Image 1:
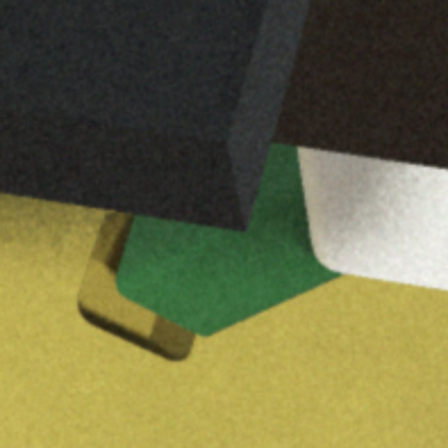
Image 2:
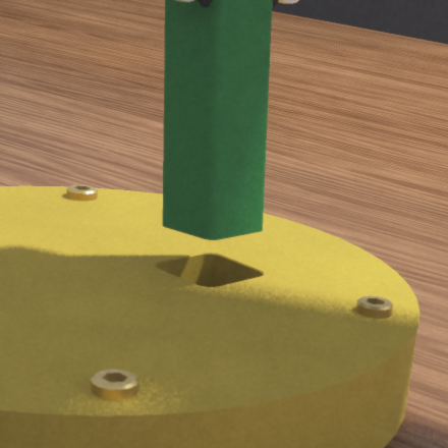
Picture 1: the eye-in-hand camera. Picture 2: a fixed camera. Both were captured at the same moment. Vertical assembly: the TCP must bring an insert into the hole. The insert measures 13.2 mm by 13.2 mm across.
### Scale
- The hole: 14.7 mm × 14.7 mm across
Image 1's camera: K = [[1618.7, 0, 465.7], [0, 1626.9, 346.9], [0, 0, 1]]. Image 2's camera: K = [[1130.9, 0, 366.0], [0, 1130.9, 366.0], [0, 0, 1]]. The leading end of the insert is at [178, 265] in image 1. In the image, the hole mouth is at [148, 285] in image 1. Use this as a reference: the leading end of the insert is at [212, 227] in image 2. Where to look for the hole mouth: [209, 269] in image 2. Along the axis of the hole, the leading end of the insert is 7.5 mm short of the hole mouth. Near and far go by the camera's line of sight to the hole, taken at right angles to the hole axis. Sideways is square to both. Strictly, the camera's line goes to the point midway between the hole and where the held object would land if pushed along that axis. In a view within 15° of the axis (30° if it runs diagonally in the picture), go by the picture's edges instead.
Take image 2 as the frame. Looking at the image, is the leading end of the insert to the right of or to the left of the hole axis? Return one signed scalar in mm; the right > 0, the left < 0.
0.1
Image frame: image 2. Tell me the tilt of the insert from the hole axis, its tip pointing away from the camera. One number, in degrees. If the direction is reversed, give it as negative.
-2
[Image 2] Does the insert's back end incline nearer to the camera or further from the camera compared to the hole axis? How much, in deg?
further, 2°
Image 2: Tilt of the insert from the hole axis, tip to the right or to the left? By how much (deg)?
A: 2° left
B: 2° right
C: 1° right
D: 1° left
B
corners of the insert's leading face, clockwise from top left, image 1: [143, 188], [240, 241], [212, 342], [111, 291]
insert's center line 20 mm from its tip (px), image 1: [279, 212]
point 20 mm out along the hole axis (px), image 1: [234, 230]
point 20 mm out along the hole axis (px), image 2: [217, 156]
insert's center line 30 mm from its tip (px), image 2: [217, 48]
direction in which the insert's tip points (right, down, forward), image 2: [-0.07, 0.93, 0.35]
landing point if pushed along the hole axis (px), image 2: [210, 269]
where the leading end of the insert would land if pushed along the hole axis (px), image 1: [147, 285]
